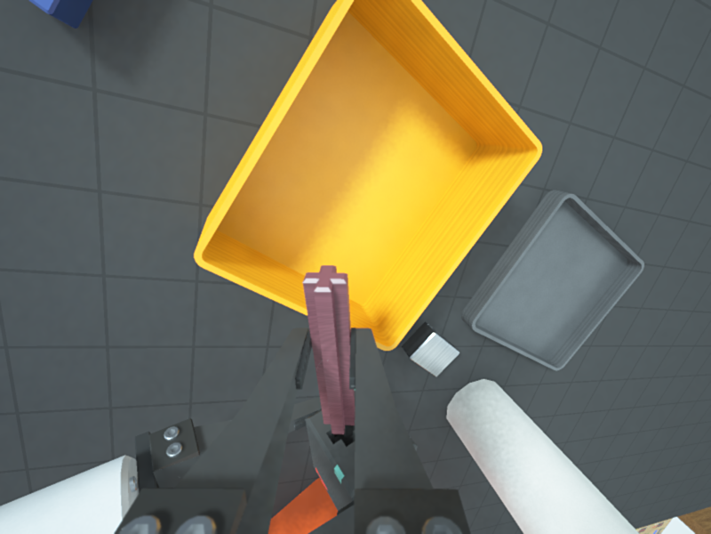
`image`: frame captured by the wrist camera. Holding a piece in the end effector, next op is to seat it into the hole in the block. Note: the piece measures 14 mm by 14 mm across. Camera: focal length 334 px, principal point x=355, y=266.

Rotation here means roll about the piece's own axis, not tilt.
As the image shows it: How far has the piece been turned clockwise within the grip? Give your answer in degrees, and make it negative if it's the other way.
4
